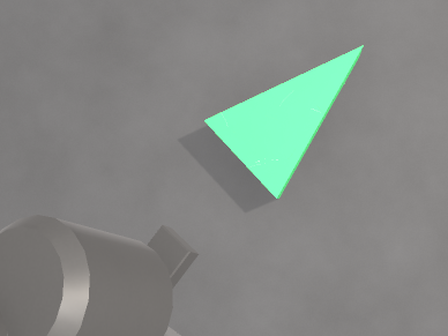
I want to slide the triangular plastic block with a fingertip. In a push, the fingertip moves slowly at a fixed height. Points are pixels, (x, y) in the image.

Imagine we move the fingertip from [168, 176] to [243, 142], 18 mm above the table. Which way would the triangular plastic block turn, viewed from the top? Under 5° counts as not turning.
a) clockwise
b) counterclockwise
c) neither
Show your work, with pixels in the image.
In the image, it goes mostly right.
The center of mass is at [282, 124].
The push's line passes through the center of mass.
Pushing right, through the center of mass, slides it with almost no turn.
Answer: c
